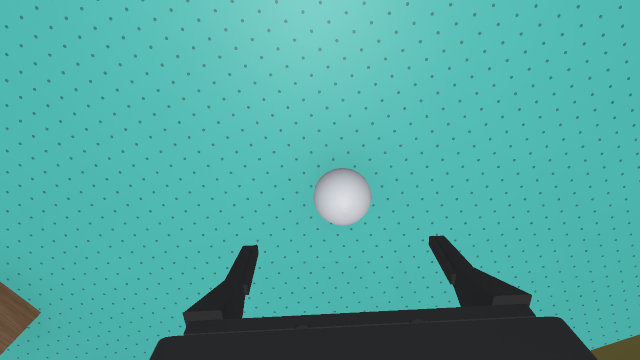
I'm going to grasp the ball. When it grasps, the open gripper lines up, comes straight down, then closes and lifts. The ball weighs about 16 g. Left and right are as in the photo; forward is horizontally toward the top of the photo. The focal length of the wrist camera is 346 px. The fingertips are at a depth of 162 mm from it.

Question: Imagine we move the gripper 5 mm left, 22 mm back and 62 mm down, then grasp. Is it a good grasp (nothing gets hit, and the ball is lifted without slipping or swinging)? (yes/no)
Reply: no

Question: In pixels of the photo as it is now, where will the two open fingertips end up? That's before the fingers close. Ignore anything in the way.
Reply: (266, 222) and (387, 216)

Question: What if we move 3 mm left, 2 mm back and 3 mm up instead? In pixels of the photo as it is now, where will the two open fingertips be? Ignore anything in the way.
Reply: (251, 255) and (423, 246)

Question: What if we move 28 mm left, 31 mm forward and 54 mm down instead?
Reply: (219, 150) and (358, 143)
